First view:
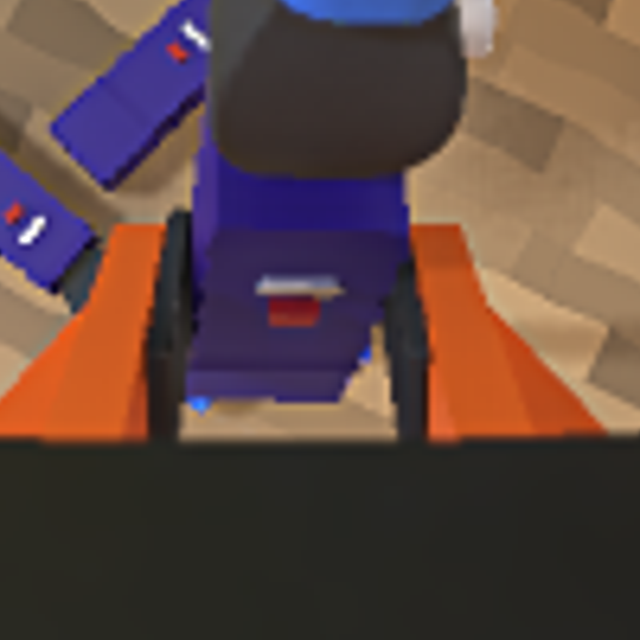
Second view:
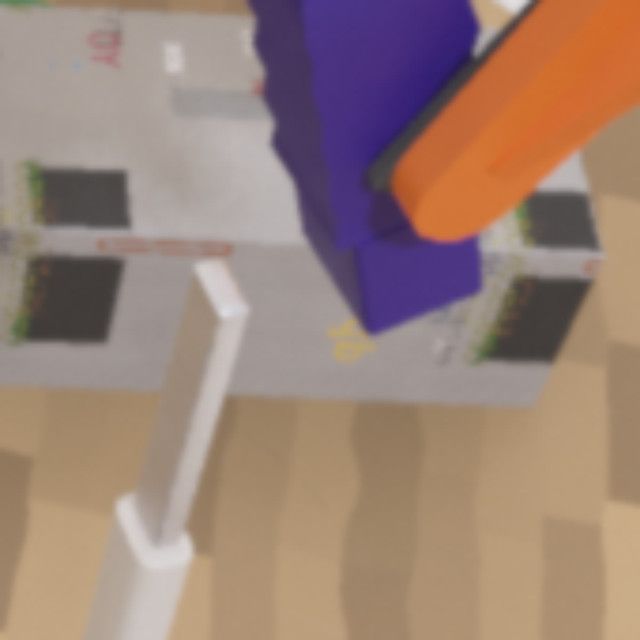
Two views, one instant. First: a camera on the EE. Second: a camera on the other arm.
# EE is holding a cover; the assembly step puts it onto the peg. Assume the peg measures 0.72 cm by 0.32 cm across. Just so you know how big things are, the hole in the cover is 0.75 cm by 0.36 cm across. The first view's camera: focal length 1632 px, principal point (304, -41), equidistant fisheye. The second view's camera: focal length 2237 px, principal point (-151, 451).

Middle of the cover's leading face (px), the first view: (259, 344)
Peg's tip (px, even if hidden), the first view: (368, 255)
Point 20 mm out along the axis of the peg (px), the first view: (378, 230)
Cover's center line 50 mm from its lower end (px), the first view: (328, 80)
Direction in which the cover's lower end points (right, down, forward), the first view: [-0.12, 0.56, 0.82]
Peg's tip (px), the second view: (223, 282)
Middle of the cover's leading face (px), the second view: (391, 260)
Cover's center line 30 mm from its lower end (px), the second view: (359, 18)
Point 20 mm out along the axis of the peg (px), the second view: (263, 136)
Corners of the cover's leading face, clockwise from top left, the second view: (299, 230), (412, 183), (487, 292), (368, 341)
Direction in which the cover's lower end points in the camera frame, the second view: [0.27, 0.59, 0.76]
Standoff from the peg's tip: 12.4 mm
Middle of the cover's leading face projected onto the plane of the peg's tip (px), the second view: (359, 346)
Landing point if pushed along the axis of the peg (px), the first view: (261, 351)

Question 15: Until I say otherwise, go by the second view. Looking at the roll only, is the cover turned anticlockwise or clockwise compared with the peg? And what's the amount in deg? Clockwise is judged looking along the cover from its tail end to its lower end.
0°

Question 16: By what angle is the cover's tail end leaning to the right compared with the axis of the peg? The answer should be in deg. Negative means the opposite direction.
-18

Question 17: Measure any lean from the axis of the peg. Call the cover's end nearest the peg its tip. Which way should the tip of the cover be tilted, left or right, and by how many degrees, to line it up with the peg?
Left, 18 degrees

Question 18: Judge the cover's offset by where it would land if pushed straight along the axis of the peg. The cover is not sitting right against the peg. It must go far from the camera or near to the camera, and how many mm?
Far from the camera, by 2.9 mm.

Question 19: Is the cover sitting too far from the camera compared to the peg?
No

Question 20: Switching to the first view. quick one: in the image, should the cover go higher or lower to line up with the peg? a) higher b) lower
a
